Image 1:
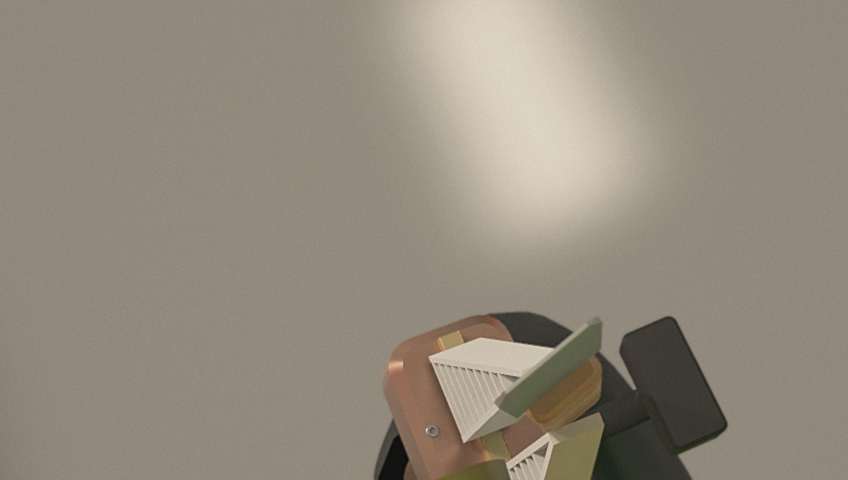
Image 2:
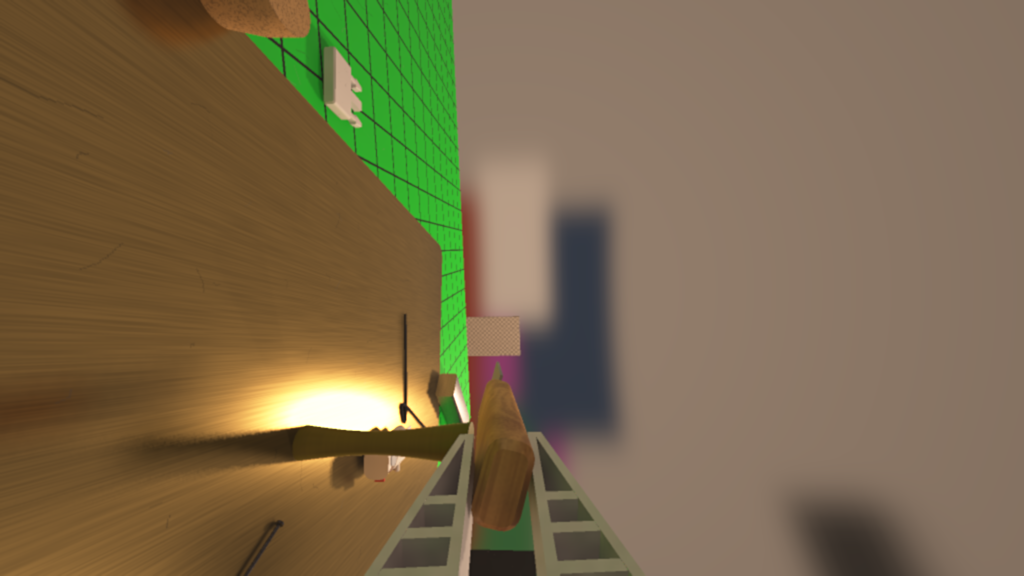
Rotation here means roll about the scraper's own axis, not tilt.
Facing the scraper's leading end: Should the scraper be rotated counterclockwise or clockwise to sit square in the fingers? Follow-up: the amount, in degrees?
clockwise, 16 deg
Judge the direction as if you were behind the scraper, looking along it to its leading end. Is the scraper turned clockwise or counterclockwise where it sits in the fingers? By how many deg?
clockwise, 16 deg
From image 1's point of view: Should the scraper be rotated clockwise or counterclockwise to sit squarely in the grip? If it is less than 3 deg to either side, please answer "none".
clockwise
